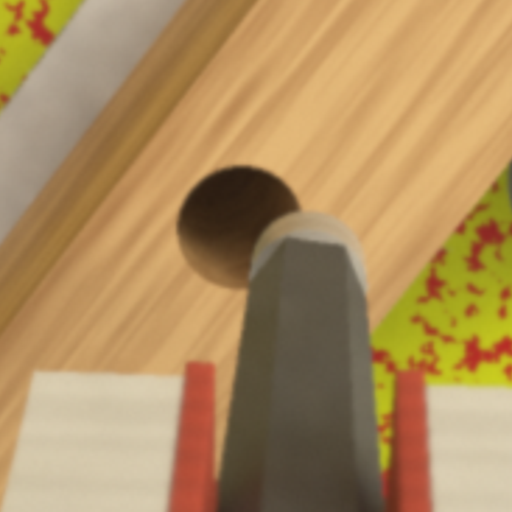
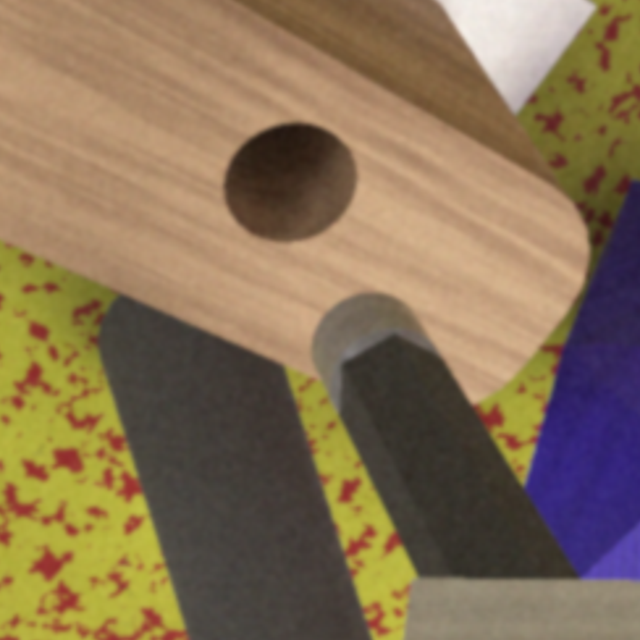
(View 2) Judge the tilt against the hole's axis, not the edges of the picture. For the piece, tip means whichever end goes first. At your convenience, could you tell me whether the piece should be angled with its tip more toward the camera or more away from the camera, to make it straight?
Toward
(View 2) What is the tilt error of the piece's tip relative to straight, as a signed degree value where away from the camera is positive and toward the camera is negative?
+8°
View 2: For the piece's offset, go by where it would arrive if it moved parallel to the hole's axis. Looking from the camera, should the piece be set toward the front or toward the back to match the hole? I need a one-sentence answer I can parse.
It should be set toward the front.
